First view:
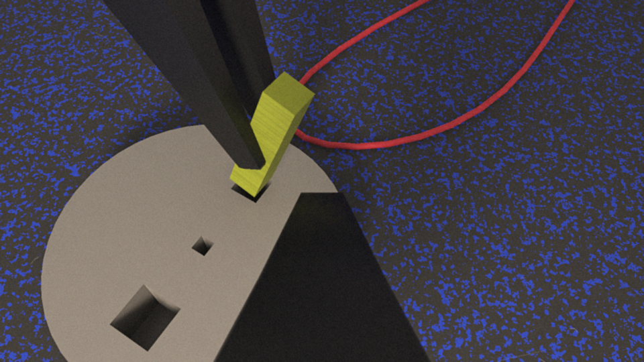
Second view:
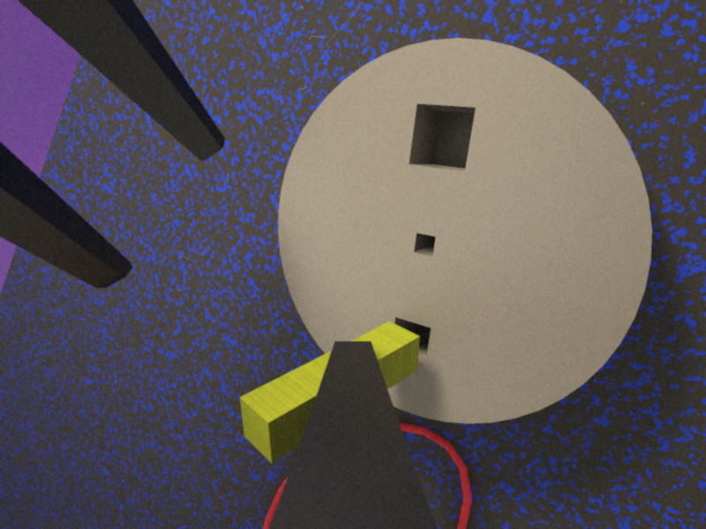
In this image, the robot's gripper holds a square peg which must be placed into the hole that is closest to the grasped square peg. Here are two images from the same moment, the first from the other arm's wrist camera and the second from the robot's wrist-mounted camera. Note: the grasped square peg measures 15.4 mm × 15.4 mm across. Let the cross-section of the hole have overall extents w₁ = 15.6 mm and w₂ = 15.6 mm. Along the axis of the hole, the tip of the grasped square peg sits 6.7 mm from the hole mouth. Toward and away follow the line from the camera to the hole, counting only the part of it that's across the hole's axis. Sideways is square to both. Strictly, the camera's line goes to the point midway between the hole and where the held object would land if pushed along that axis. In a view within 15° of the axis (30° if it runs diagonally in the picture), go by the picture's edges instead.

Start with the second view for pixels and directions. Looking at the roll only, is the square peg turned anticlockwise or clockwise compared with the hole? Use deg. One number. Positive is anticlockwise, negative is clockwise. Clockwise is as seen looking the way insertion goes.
0.0
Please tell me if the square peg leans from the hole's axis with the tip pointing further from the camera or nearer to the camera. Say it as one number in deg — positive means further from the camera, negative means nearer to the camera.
-17.5
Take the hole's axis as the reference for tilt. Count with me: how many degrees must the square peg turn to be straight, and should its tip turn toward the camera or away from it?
17.5 degrees, away from the camera.
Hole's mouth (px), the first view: (252,184)
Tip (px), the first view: (250,177)
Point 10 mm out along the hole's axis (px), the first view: (250,174)
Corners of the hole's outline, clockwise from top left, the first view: (248,167), (273,180), (255,203), (230,188)
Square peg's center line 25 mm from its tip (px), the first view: (263,151)
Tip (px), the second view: (403,345)
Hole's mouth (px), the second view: (410,340)
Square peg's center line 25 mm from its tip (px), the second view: (357,371)
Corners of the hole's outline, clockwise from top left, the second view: (395,317), (431,327), (425,363), (390,351)
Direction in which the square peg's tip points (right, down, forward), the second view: [0.73, -0.27, 0.63]
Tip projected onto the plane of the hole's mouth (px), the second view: (410,340)
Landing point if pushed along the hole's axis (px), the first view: (252,184)
